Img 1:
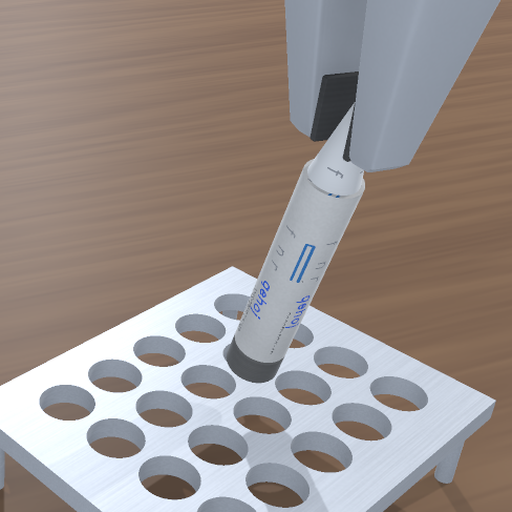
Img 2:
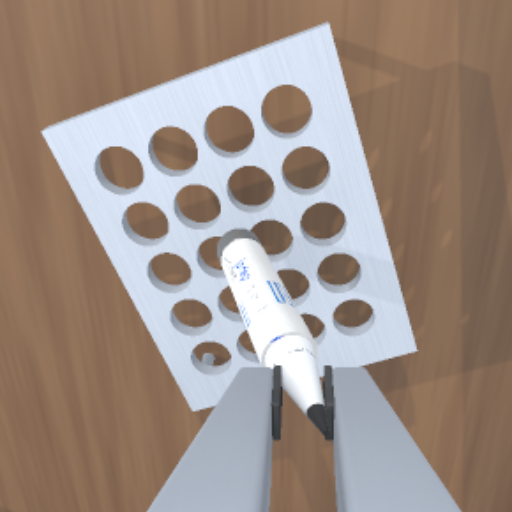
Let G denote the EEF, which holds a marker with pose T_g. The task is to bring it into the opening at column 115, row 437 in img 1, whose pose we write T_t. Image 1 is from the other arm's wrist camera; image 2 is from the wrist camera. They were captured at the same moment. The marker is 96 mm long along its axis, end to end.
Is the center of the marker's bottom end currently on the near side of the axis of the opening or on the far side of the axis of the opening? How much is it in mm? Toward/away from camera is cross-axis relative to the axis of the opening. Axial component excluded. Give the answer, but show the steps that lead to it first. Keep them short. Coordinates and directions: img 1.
Img 1: leading end at (250, 364), opening at (115, 437)
Img 2: leading end at (238, 248), opening at (257, 345)
Let g be the gap along the axis, d the offset away from img 1's camera, and s the offset to the right in img 1
s ≈ 32.7 mm
In img 1 it looks 23.6 mm out along the axis: 0.76 g + 0.65 d - 0.05 s = 23.6
In img 2 it looks -9.5 mm across the axis (right is positive): -0.88 d + 0.47 s = -9.5
Solving: g = 9.0 mm, d = 28.3 mm
Answer: Far side, 28.3 mm

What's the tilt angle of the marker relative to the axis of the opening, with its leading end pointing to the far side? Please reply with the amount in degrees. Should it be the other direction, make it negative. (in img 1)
+12

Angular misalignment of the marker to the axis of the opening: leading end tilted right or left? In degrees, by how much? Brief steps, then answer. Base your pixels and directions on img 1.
Leading end at (250, 364)
50 mm back along its center line: (309, 233)
If it were straight, that would be at (277, 202)
The difference has a component of 32.4 px right
At about 4.24 px/mm, that's 32.4 / 4.24 = 7.6 mm
Its rear end leans asin(7.6 / 50) = 9° that way, so its leading end points left
Answer: Left, 9°
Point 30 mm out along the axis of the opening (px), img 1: (124, 343)
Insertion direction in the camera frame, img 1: [-0.01, 0.87, 0.48]
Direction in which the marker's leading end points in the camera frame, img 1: [-0.11, 0.73, 0.68]
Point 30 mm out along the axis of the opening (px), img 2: (252, 393)
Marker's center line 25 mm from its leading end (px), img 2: (253, 281)
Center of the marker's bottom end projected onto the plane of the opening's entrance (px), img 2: (240, 236)
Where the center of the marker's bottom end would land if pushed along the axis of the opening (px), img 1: (246, 391)

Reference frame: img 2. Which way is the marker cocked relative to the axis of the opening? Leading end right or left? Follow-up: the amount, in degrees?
Left, 15°

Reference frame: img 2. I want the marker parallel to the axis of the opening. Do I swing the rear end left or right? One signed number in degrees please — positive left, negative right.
+15
